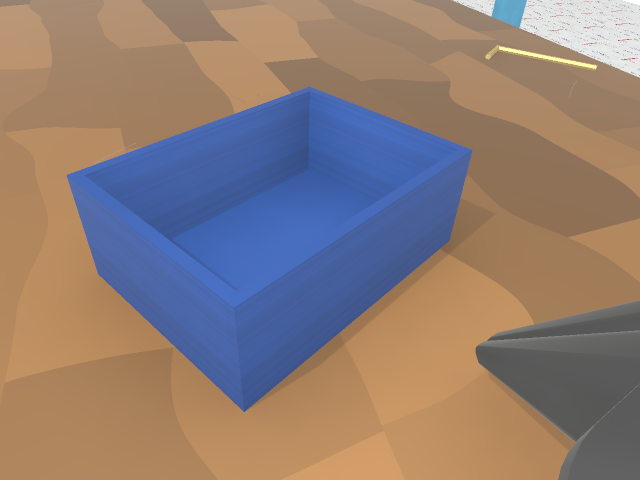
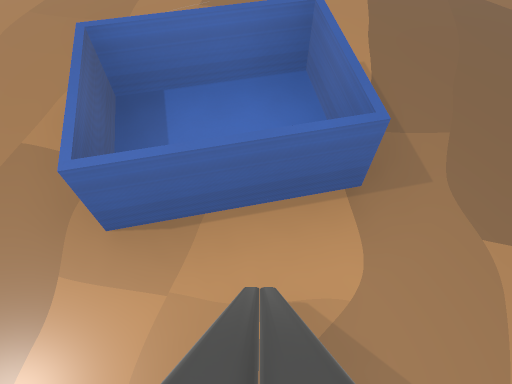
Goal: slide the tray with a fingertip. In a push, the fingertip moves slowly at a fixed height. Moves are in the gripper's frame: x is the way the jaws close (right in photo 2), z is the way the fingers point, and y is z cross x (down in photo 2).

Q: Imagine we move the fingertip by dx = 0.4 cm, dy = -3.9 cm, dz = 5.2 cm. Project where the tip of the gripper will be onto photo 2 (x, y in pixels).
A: (270, 145)

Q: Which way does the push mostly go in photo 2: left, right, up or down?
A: up

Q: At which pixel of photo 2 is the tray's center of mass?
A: (221, 113)

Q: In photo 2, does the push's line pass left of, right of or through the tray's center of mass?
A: Right of it

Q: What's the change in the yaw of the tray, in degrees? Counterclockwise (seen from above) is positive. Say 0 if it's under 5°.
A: 12

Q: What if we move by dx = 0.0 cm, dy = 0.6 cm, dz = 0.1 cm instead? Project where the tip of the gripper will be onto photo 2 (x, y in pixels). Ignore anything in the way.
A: (259, 306)

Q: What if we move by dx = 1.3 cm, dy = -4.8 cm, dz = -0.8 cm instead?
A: (307, 165)

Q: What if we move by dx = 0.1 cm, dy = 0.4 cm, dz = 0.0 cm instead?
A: (261, 302)
